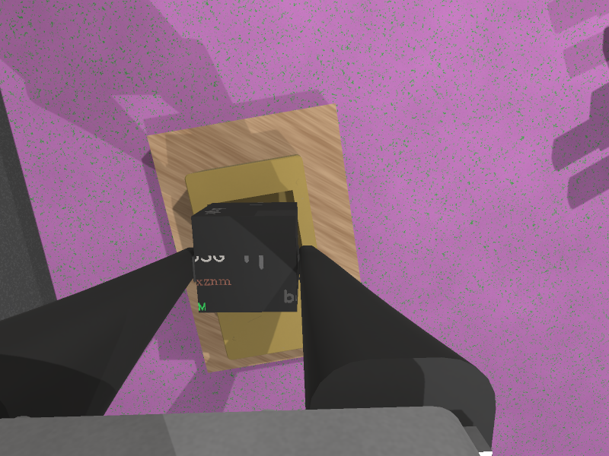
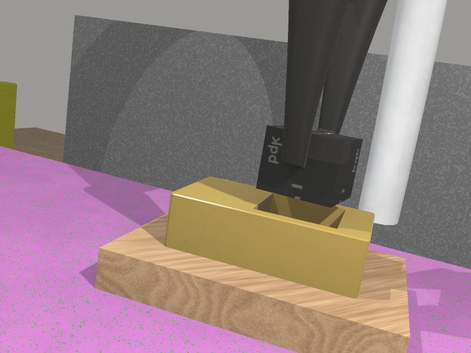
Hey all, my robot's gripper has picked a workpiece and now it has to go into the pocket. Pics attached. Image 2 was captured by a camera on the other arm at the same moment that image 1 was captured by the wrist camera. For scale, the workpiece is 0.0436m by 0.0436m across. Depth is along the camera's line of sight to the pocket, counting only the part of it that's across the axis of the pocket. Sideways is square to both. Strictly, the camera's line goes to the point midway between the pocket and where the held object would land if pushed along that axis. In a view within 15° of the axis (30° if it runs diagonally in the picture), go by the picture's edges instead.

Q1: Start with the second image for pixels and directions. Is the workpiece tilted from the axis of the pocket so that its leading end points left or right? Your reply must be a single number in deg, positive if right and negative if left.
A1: 0
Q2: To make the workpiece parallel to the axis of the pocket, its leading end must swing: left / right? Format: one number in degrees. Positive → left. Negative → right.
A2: 0
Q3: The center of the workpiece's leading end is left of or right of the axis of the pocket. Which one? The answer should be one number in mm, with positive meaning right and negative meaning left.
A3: 0.0
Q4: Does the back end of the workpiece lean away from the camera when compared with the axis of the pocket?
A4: yes
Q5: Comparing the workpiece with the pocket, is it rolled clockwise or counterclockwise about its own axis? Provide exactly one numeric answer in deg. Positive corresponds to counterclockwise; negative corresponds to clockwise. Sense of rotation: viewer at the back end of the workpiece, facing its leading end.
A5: -9
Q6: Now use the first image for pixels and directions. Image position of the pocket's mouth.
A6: (258, 238)
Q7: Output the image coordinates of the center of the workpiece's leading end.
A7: (256, 243)
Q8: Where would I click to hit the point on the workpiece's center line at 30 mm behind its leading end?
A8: (247, 261)
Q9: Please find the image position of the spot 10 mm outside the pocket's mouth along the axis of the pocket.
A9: (256, 243)
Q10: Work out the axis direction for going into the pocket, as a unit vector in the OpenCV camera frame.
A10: [-0.03, -0.22, 0.98]
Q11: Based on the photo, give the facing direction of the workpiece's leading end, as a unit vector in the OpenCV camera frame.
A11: [0.00, -0.23, 0.97]
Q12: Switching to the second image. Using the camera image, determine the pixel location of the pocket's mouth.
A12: (301, 209)
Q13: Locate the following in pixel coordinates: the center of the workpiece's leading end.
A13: (304, 193)
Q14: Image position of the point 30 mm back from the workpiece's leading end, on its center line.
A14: (314, 142)
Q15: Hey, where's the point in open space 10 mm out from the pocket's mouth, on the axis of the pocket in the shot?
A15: (305, 192)
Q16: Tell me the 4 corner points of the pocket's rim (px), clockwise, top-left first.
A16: (252, 208), (273, 193), (345, 209), (337, 228)
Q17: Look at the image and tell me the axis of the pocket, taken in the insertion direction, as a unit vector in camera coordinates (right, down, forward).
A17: [-0.15, 0.97, 0.21]
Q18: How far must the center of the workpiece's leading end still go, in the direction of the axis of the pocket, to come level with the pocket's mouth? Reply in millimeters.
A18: 9.8 mm
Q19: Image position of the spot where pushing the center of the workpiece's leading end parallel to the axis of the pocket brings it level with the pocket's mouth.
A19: (301, 209)
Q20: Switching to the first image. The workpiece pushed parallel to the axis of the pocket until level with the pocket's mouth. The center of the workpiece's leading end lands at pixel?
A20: (258, 238)
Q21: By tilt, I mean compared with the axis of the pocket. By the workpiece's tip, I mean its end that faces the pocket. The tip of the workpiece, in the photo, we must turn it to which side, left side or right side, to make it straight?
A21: left
